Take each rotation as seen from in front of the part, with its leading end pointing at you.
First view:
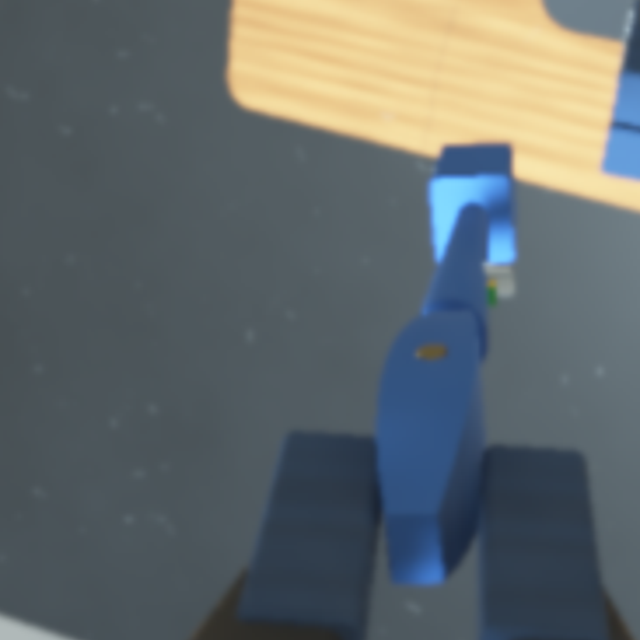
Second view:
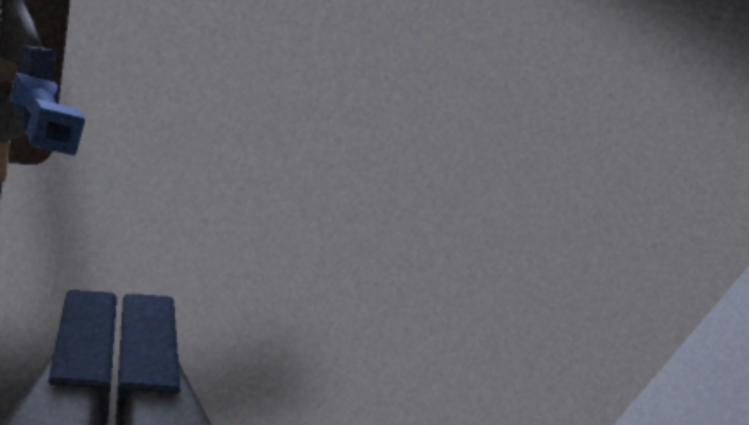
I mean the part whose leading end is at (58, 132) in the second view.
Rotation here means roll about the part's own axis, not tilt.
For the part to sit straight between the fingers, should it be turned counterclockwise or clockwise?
Counterclockwise
